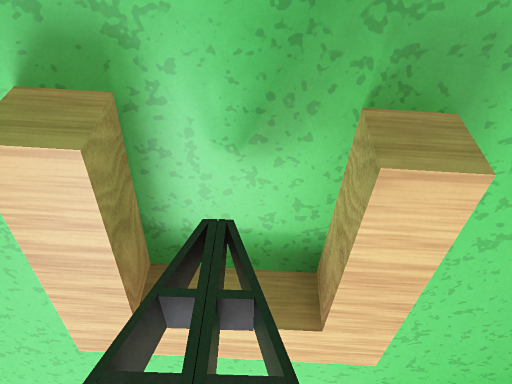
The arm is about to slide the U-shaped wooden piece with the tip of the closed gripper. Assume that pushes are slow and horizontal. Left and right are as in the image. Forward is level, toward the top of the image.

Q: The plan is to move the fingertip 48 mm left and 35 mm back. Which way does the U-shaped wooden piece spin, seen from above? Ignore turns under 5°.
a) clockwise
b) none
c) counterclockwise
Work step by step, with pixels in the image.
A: The push goes from [218, 229] to [74, 300].
In the image, it goes mostly left.
The center of mass is at [232, 271]. Projected to the push's height, it's at [230, 288].
The push's line passes above the center of mass.
Pushing left, above the center of mass, turns it counterclockwise.
Answer: c
